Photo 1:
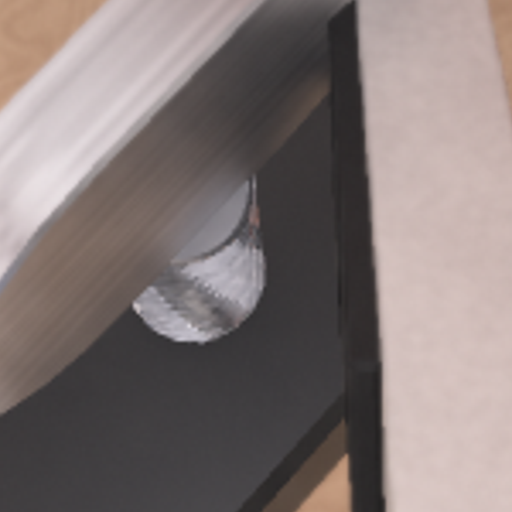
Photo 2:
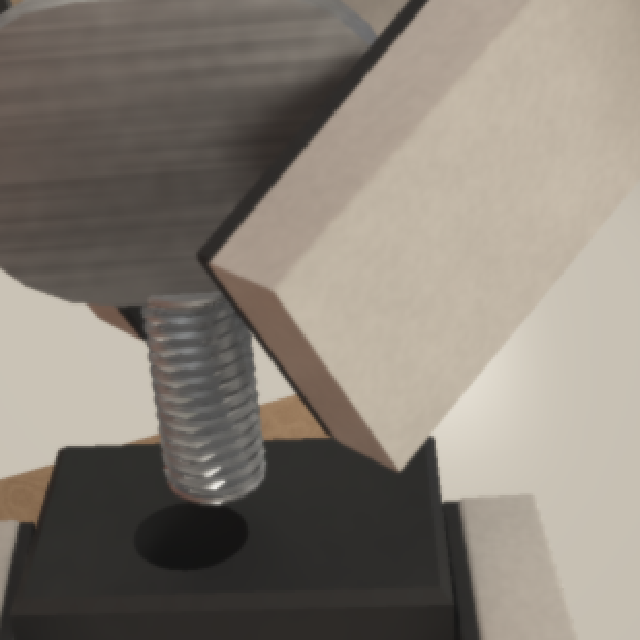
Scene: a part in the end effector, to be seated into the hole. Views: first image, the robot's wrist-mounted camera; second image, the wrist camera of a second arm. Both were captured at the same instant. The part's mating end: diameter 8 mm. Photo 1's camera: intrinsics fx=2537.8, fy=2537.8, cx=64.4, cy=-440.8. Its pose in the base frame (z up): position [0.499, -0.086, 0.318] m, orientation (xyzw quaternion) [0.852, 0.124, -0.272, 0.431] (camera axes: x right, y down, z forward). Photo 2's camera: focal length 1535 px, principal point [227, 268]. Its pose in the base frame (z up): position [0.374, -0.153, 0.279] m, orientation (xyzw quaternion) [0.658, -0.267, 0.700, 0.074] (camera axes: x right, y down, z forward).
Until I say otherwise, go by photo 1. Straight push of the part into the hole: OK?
No. Tilt the part's rear end 2° toward the bottom of the picture, pivoting on its tip. Shift the part 1.0 mm left and 3.8 mm toward the top of the picture. Then push it straight in.
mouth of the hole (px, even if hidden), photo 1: [178, 216]
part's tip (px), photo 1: [194, 272]
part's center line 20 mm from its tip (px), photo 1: [172, 172]
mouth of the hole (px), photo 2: [190, 534]
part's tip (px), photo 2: [216, 477]
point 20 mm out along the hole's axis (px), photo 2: [165, 304]
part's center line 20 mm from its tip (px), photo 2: [186, 249]
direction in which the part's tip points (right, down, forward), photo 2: [0.10, 0.88, 0.46]
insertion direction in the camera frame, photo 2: [0.08, 0.90, 0.44]
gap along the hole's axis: 3.0 mm
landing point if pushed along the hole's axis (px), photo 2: [219, 508]
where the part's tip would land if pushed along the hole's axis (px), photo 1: [197, 283]
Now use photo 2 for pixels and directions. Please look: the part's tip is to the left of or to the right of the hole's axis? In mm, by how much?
2.4 mm right
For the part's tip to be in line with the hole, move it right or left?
left
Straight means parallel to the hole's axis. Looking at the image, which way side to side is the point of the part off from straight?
Right
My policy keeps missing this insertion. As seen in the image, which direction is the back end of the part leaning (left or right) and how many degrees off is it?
Left, 2 degrees
